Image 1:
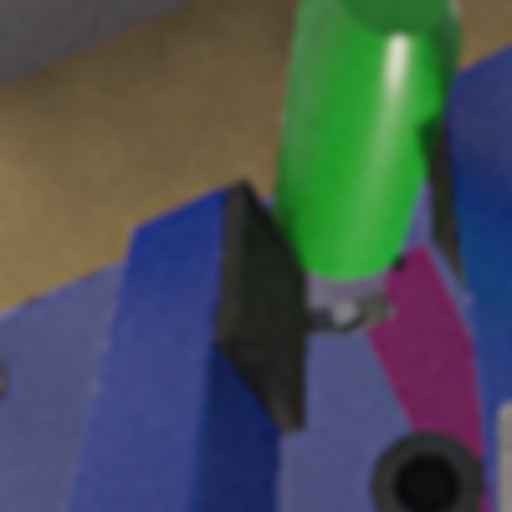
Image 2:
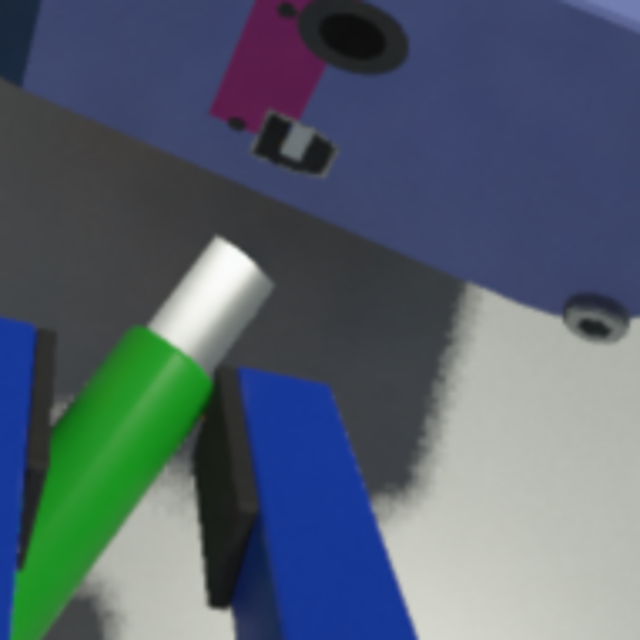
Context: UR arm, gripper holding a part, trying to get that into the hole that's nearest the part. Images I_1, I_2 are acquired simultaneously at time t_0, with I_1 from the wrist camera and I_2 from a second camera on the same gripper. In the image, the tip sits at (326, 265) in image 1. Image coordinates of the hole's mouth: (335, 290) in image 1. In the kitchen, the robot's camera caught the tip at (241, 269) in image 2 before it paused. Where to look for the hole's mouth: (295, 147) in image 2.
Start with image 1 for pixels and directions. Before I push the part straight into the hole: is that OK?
No. Tilt the part's tail end 9° left and 15° down in the image, pivoting on its tip. Shift the part 0.9 mm down in the image. Then push it straight in.
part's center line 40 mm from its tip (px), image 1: (372, 64)
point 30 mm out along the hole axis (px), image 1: (306, 257)
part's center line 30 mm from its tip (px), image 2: (56, 516)
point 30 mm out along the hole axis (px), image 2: (203, 394)
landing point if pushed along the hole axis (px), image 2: (287, 147)
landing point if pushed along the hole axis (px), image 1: (339, 282)
